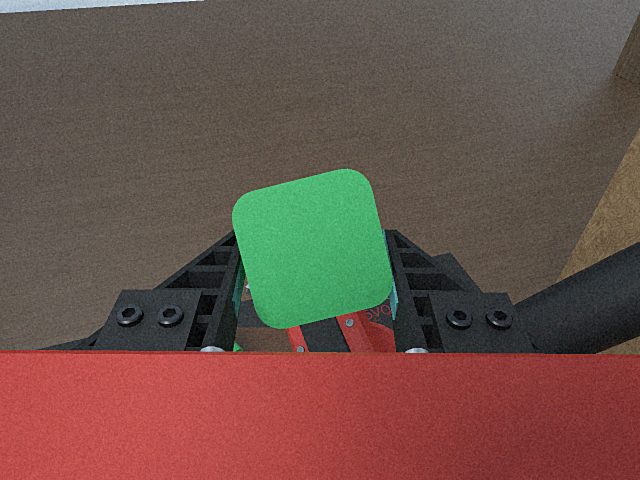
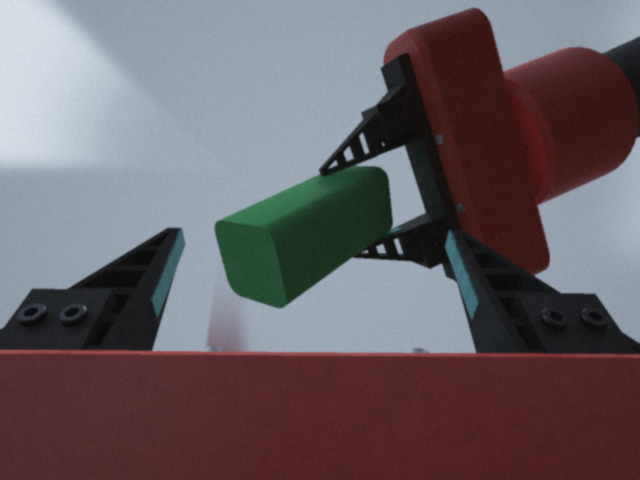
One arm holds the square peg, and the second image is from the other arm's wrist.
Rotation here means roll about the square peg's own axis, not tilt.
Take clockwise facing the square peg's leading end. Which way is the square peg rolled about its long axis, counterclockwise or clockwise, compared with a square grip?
clockwise
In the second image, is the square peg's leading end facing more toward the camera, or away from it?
toward
